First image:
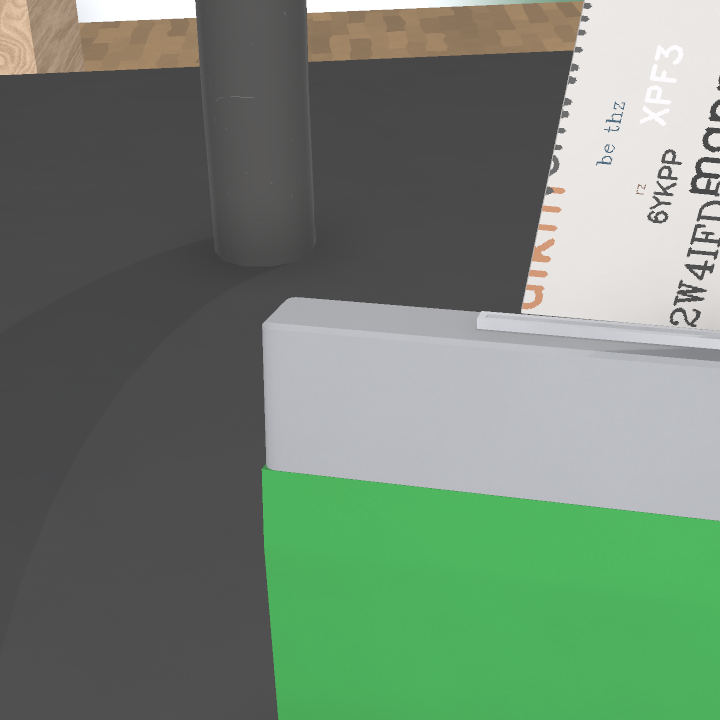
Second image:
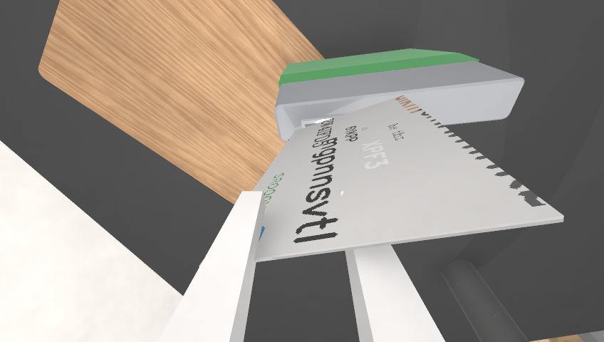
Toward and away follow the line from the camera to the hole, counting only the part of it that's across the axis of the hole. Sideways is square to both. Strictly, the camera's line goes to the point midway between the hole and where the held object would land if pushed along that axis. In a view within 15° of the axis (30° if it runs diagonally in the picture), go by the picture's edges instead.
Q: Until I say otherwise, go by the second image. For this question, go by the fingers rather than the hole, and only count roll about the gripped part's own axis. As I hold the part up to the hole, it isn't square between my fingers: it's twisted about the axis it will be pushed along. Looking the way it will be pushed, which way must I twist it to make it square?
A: Clockwise
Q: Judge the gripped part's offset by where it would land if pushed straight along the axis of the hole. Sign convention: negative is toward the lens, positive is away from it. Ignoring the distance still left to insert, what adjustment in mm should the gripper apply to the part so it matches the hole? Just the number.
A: 7.8
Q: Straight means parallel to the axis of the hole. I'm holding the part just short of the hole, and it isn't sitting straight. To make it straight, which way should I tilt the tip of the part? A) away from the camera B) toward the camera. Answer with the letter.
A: B
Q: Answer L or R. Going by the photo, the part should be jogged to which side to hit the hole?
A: R
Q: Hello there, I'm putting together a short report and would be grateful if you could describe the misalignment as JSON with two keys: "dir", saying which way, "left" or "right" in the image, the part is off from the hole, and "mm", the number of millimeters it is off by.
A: {"dir": "left", "mm": 5.2}
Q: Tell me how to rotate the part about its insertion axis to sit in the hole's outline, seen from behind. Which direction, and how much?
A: Clockwise, 16 degrees
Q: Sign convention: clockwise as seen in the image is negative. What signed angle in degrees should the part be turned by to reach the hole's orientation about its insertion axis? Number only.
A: -16
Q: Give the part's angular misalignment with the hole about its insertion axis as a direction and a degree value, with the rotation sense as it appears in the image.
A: anticlockwise 16 deg
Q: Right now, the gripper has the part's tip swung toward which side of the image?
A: Right
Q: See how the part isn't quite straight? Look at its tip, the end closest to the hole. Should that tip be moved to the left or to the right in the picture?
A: Left
